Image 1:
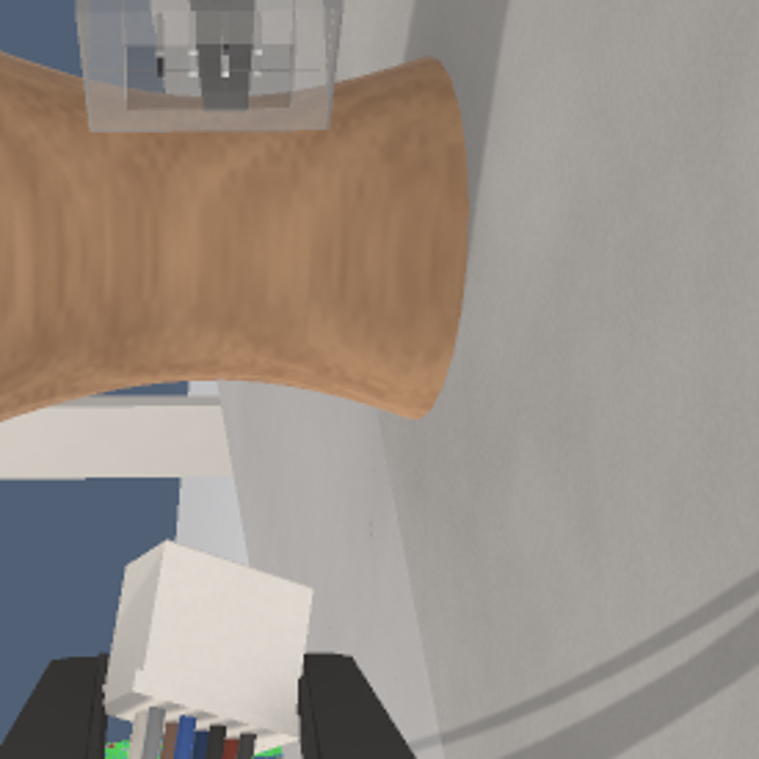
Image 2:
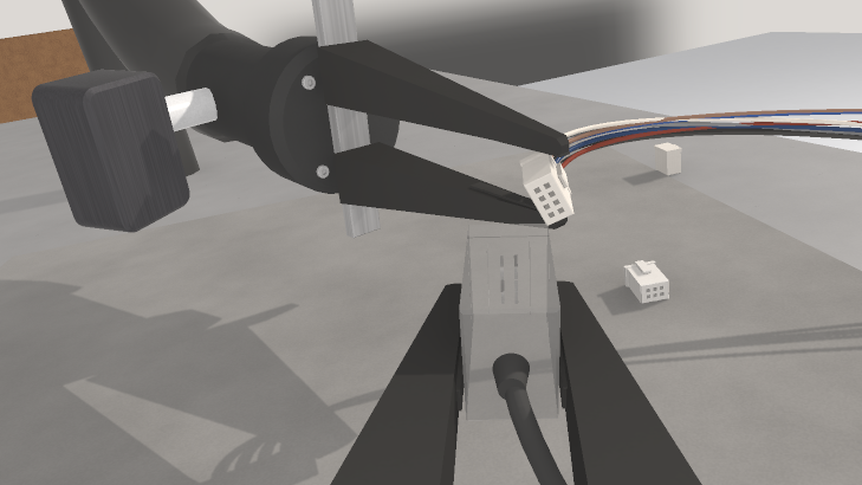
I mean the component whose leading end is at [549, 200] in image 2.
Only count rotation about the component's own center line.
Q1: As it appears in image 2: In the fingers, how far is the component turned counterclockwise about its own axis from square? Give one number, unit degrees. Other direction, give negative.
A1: 27.0

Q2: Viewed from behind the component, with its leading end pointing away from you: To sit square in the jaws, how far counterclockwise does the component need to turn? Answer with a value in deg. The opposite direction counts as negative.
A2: 27.0

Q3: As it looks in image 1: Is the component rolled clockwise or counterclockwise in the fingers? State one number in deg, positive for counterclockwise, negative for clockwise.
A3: -27.0

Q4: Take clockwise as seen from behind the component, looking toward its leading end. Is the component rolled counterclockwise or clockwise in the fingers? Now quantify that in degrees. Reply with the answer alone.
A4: Clockwise, 27.0°
